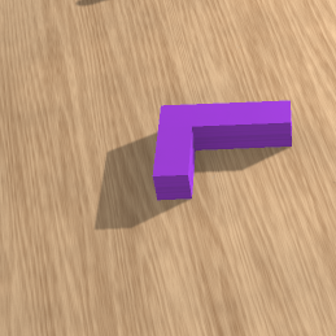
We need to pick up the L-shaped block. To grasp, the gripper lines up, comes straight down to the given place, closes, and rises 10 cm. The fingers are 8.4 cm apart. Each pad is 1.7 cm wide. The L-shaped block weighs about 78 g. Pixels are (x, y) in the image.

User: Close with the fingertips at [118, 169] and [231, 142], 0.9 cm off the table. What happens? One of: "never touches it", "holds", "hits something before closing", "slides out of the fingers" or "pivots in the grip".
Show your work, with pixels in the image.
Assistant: Way in: a finger hits the L-shaped block at [229, 125].
Answer: hits something before closing
